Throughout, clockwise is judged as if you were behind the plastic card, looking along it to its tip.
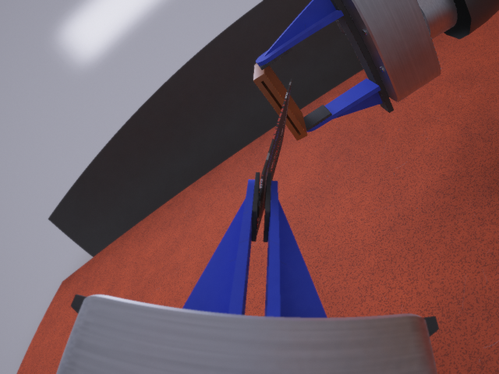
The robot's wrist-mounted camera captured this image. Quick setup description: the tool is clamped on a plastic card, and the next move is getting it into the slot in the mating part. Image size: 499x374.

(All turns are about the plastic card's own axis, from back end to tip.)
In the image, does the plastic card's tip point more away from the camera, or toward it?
Away
